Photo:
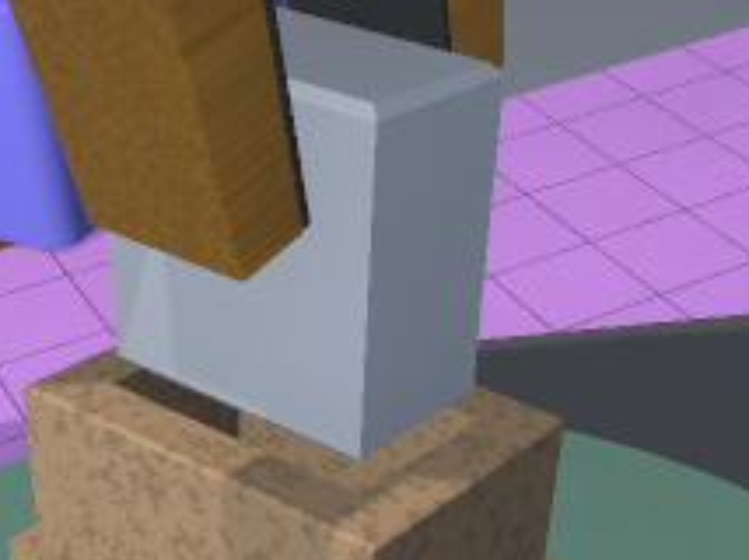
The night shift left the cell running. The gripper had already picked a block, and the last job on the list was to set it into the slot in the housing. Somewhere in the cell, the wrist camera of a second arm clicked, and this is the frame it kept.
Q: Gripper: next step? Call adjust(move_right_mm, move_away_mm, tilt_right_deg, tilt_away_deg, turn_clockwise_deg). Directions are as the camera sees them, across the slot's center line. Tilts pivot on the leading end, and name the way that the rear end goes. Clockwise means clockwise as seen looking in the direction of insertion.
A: adjust(0.1, 0.1, 0, 0, 0)
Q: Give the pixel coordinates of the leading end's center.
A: (293, 382)
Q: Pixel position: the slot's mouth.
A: (293, 400)
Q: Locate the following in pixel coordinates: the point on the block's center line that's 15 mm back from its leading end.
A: (296, 213)
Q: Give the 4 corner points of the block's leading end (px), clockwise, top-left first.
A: (132, 363), (239, 314), (457, 400), (357, 461)
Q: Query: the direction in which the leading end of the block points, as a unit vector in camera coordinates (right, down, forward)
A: [-0.05, 0.79, 0.61]
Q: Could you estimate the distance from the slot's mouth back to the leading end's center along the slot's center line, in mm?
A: 1.9
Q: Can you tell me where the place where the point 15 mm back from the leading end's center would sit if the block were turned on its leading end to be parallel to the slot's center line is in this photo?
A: (296, 213)
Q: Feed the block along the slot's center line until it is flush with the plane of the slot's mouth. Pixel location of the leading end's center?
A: (293, 401)
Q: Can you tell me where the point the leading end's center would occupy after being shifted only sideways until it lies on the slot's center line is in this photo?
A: (294, 381)
